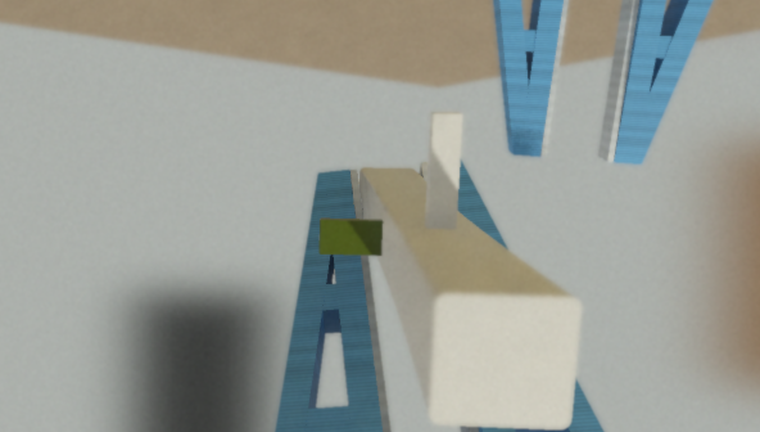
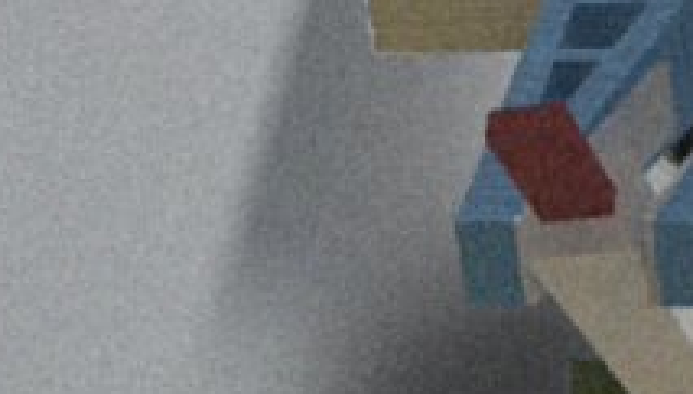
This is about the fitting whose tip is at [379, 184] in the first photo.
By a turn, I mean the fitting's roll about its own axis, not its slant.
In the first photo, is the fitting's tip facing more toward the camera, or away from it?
away
